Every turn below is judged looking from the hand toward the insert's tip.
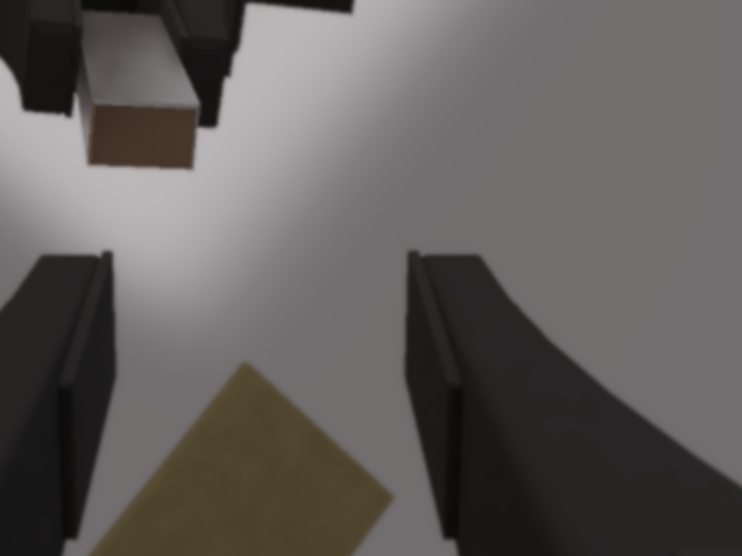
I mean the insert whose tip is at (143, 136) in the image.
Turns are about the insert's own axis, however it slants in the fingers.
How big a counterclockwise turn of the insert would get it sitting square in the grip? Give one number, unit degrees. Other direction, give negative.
+2
